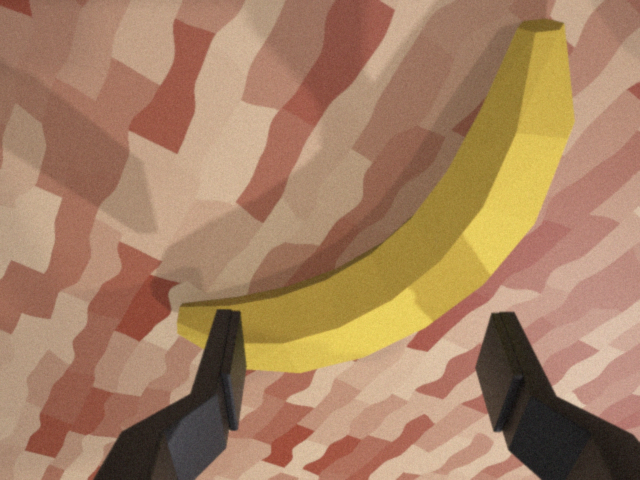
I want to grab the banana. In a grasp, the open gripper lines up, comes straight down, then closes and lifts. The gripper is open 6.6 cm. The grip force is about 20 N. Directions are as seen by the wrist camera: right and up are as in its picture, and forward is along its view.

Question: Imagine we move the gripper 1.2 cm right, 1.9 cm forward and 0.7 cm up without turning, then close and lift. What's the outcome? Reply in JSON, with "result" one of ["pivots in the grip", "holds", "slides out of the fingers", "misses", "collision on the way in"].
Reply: {"result": "collision on the way in"}

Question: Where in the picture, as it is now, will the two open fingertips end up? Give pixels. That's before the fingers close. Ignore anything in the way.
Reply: (290, 304) and (501, 305)

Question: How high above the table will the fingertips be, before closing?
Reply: 0.8 cm

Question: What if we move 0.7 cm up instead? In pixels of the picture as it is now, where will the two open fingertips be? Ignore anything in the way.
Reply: (244, 312) and (482, 314)

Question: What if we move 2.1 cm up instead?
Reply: (244, 262) and (482, 264)

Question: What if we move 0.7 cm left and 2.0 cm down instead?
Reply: (219, 409) and (457, 411)

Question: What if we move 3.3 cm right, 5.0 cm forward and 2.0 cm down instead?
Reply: (353, 369) and (531, 370)
